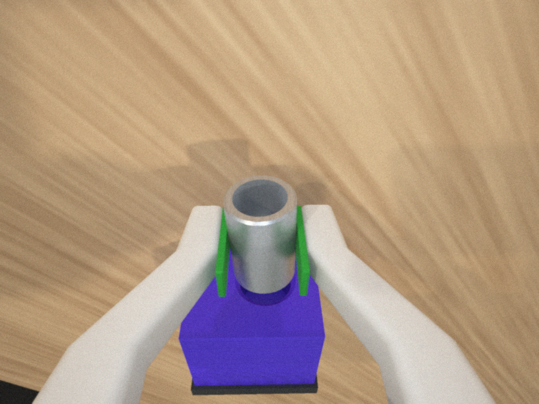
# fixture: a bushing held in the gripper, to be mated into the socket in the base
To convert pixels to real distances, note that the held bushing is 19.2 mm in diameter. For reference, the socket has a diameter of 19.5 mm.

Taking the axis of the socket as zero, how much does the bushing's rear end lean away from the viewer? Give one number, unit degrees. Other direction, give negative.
0

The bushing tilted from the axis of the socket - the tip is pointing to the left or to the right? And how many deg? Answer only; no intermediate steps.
2° right

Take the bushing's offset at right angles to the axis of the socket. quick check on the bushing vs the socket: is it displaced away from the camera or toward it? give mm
toward the camera, 10.9 mm

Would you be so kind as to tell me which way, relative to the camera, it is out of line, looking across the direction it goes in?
Toward the camera
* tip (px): (264, 267)
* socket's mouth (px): (265, 278)
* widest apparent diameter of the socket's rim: 51 px
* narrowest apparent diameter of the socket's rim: 43 px
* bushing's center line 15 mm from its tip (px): (262, 235)
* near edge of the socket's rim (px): (265, 301)
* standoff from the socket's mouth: 21.6 mm
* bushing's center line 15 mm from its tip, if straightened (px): (264, 235)
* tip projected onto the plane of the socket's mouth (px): (264, 304)
